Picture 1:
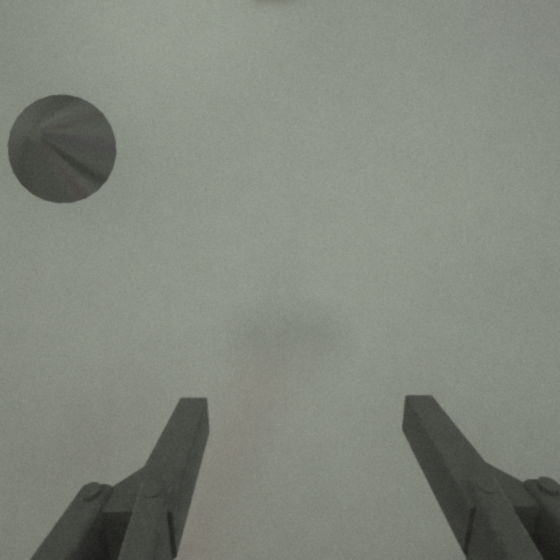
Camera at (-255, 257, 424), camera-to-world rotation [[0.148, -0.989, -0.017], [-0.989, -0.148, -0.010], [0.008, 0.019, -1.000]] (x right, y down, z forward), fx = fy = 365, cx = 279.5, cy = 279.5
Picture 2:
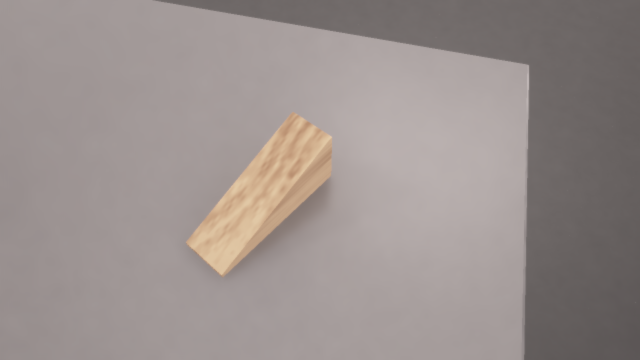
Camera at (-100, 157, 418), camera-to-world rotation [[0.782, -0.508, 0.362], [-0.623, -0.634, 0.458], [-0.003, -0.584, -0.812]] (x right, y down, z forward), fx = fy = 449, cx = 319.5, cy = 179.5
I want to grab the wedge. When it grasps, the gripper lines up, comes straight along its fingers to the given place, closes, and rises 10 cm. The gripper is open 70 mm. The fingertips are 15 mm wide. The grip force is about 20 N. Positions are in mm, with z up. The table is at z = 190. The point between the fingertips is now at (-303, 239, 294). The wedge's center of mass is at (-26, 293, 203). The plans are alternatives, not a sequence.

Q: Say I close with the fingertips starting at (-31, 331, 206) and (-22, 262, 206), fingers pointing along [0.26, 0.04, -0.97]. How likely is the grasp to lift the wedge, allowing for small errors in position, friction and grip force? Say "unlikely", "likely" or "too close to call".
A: likely

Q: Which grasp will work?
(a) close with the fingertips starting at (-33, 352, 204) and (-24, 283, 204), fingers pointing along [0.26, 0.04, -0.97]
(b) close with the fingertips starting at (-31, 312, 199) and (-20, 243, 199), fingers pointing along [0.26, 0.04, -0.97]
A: (b)

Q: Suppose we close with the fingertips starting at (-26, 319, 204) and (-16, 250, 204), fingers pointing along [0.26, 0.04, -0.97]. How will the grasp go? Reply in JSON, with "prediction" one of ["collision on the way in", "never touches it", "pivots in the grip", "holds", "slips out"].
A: {"prediction": "holds"}

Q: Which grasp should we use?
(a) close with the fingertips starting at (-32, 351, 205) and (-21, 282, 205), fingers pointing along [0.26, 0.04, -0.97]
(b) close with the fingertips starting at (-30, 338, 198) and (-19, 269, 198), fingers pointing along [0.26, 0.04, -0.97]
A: (b)

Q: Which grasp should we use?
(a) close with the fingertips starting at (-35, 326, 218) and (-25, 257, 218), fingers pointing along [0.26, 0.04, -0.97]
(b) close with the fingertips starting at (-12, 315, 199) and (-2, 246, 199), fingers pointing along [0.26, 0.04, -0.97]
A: (b)

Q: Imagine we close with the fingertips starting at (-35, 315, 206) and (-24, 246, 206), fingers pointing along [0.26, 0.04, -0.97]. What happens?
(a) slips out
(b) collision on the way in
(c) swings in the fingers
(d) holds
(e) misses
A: d
